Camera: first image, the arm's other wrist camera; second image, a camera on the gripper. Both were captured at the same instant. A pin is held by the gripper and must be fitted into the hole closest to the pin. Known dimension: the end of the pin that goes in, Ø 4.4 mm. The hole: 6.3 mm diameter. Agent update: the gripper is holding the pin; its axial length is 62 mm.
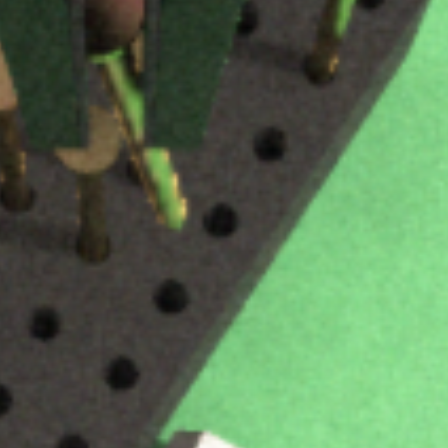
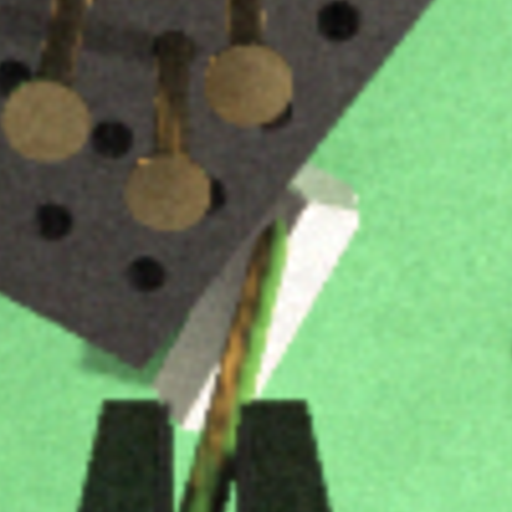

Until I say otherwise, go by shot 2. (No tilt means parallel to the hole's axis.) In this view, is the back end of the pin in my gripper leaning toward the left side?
Yes

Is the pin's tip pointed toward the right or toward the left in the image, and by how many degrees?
Toward the right, 10°

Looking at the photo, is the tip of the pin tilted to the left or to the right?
To the right.
